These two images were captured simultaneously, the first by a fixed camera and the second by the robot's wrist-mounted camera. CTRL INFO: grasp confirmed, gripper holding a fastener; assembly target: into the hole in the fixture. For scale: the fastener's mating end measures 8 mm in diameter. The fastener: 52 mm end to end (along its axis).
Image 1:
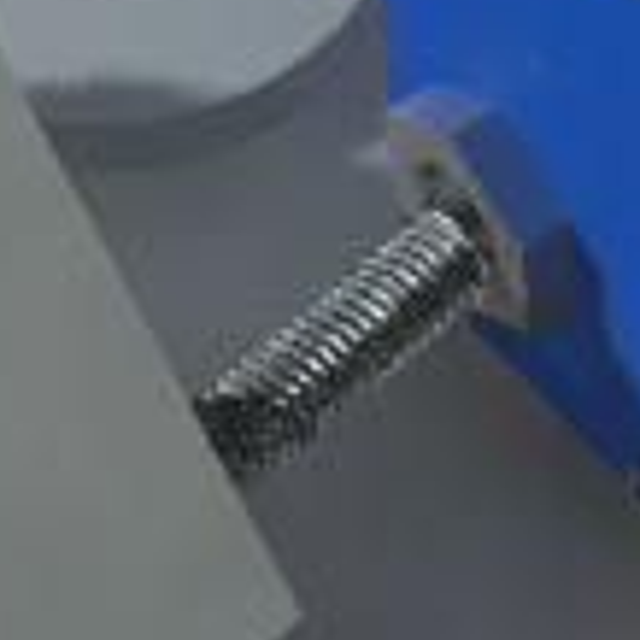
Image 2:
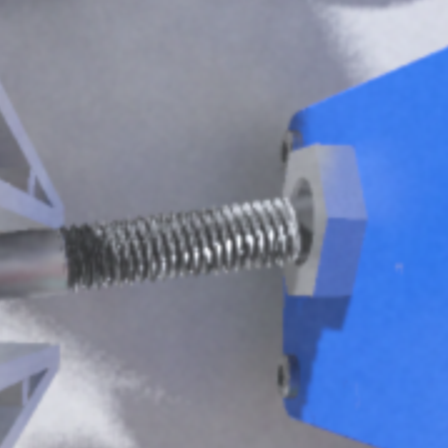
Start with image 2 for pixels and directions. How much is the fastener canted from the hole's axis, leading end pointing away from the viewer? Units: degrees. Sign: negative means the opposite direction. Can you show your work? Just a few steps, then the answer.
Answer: If it were straight, the fastener would be seen about 74° from end-on
It's seen about 73° from end-on
Its back end leans 74 - 73 = 1° toward the viewer, so its leading end points away from the viewer
Final answer: 1
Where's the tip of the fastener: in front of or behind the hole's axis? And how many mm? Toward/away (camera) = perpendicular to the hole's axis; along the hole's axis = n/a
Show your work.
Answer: Image 2: leading end at (289, 230), hole at (300, 221)
Image 1: leading end at (457, 251), hole at (455, 222)
Let g be the gap along the axis, d the offset away from image 2's camera, and s the offset downward in image 2
s ≈ 1.1 mm
In image 2 it looks 1.2 mm out along the axis: 0.96 g + 0.29 d = 1.2
In image 1 it looks 1.9 mm across the axis (down is positive): 0.53 d + 0.85 s = 1.9
Solving: g = 0.7 mm, d = 1.8 mm
Final answer: 1.8 mm behind
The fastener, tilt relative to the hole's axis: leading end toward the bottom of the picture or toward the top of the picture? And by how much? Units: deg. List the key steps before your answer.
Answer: Leading end at (289, 230)
30 mm back along its center line: (36, 262)
If it were straight, that would be at (33, 221)
The difference has a component of 40.8 px toward the bottom of the picture
At about 8.8 px/mm, that's 40.8 / 8.8 = 4.6 mm
Its back end leans asin(4.6 / 30) = 9° that way, so its leading end points toward the top of the picture
Final answer: 9° up
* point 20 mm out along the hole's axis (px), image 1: (232, 358)
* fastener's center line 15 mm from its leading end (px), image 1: (311, 370)
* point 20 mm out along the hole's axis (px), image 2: (129, 215)
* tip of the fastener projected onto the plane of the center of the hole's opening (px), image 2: (295, 230)
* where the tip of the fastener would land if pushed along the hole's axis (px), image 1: (465, 246)
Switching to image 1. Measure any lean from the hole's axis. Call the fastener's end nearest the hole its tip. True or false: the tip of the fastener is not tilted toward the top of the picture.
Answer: False
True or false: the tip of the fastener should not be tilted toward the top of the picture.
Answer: True
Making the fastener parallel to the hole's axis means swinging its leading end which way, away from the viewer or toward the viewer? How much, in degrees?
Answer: 6° toward
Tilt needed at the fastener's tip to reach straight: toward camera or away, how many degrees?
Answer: Toward, 6°
